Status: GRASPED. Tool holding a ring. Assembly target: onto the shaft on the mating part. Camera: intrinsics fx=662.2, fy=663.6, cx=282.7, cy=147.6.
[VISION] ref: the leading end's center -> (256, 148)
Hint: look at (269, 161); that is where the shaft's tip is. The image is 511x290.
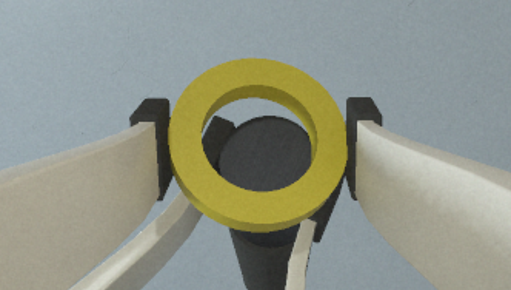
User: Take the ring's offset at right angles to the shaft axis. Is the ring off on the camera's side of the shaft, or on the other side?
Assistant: the other side
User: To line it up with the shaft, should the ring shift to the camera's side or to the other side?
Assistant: the camera's side
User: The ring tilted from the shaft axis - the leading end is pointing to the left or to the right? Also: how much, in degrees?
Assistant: 9° left
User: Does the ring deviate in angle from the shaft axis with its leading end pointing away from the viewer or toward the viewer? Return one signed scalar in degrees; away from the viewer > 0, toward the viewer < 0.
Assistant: -2
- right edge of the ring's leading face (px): (340, 147)
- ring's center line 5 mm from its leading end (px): (259, 140)
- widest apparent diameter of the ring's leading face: 174 px
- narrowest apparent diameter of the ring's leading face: 158 px
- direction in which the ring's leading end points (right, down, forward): [-0.15, 0.40, 0.91]
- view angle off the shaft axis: 20°
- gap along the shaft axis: 6 mm
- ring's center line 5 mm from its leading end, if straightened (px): (255, 140)
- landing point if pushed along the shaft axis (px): (257, 156)
